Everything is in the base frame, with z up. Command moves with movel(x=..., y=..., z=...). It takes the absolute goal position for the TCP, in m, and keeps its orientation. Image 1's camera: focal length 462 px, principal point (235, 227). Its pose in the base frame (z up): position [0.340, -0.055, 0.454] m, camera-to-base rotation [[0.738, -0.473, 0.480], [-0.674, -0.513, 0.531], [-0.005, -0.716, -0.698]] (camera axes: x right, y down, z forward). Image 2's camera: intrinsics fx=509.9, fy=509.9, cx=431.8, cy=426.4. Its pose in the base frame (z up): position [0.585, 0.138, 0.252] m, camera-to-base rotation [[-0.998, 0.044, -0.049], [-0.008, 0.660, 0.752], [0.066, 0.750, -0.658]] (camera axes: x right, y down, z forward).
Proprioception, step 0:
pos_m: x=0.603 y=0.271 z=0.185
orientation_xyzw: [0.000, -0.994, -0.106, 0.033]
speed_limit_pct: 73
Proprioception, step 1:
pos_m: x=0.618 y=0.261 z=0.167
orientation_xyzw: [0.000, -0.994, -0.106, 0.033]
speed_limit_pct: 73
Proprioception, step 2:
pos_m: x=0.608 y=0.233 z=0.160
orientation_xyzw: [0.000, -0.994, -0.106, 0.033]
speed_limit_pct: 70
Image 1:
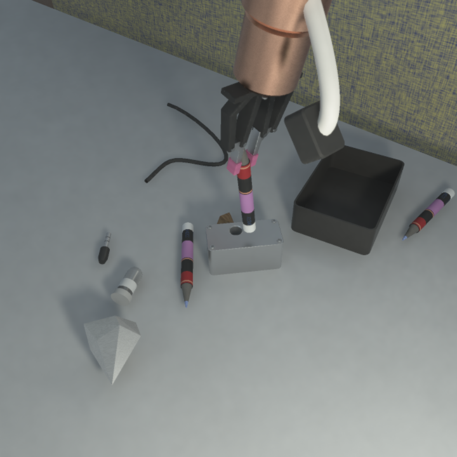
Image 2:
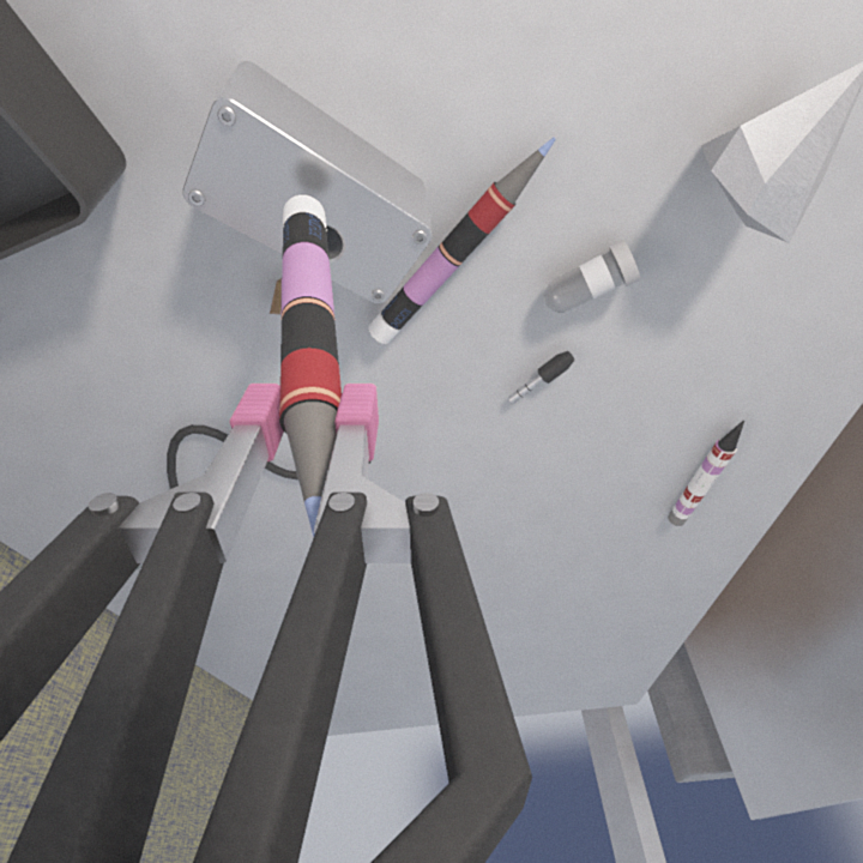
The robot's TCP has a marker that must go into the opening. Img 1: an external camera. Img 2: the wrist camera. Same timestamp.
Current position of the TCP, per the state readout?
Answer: x=0.608 y=0.233 z=0.160

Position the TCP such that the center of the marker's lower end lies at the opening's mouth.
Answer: movel(x=0.605, y=0.254, z=0.144)
